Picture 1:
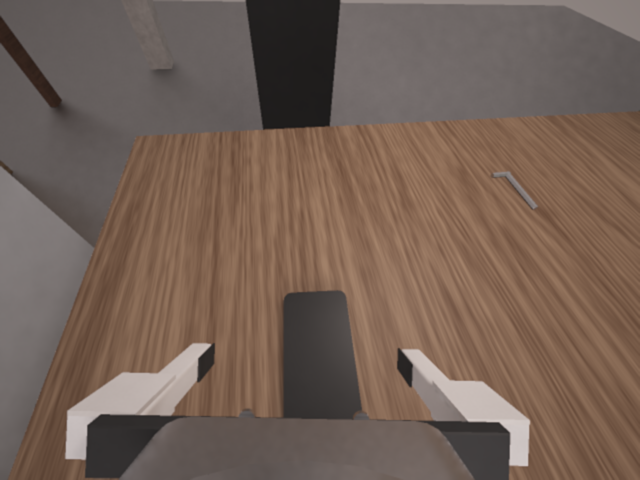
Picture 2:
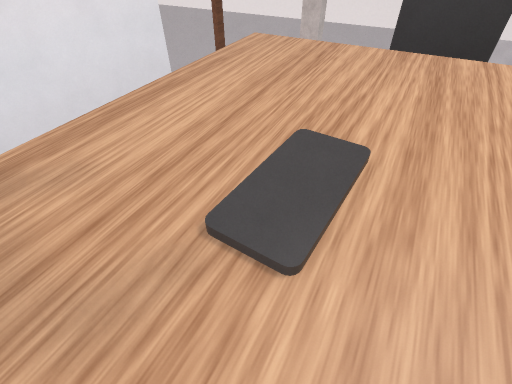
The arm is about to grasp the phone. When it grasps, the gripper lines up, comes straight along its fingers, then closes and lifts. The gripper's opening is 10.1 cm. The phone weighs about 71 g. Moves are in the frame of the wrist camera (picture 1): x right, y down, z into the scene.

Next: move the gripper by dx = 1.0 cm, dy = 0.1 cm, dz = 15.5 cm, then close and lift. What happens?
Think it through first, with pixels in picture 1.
Open fingertips: [277, 296] and [367, 299]
Their height above the table: 0.8 cm
Way in: clear.
The fingers overlap it by 0.5 cm from their tips.
Width at the pads: 6.9 cm
Once gripped, the pads press on it head-on.
Weight: about 71 g
Center of mass: [319, 361]
The pads can hold that.
Answer: It's held firmly, and lifts cleanly.
